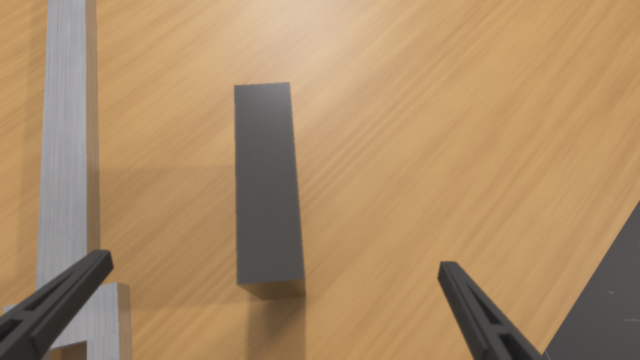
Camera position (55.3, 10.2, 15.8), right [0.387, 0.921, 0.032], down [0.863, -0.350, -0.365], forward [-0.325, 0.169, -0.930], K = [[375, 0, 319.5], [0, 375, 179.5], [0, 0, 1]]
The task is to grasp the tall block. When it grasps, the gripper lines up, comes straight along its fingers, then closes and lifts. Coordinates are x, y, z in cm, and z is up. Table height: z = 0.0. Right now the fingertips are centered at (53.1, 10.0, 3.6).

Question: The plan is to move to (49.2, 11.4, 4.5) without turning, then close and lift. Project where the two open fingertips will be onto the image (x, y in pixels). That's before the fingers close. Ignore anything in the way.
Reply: (119, 127) and (429, 139)

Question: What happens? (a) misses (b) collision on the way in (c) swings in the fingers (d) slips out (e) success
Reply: e
